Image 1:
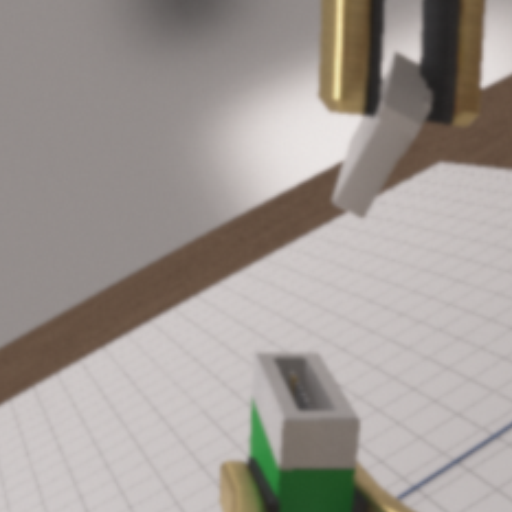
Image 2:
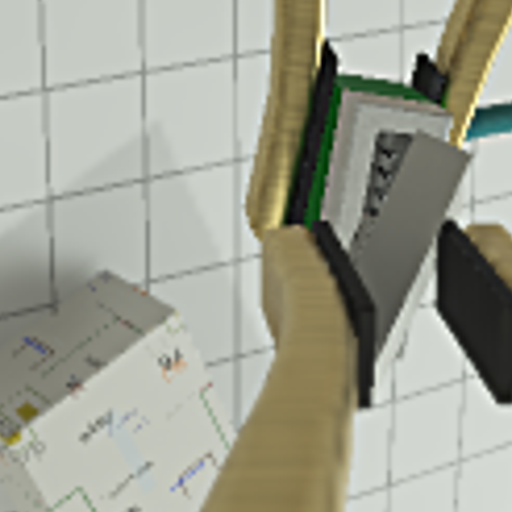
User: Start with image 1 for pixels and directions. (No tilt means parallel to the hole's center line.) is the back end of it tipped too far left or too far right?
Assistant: right
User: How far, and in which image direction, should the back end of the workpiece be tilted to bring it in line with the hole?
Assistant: 24° to the left
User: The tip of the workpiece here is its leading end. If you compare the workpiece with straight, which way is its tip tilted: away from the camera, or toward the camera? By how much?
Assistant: Away from the camera, 20 degrees
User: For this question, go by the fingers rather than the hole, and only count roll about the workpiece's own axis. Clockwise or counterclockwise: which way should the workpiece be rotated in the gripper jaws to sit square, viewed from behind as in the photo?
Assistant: Counterclockwise
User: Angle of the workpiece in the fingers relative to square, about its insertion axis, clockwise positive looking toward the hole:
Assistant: +28°
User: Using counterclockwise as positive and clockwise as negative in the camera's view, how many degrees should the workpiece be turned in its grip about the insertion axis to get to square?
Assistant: +28°
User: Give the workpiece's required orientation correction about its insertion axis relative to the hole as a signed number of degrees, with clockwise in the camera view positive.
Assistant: -16°
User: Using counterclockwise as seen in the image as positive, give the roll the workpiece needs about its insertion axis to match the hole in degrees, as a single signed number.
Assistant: 16
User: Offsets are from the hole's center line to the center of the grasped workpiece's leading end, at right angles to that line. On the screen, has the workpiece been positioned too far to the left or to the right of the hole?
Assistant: It has been positioned too far to the right.
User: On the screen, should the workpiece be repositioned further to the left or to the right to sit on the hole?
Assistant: It should be repositioned further to the left.
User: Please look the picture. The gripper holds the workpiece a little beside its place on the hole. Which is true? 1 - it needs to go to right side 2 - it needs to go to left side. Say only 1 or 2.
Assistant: 2
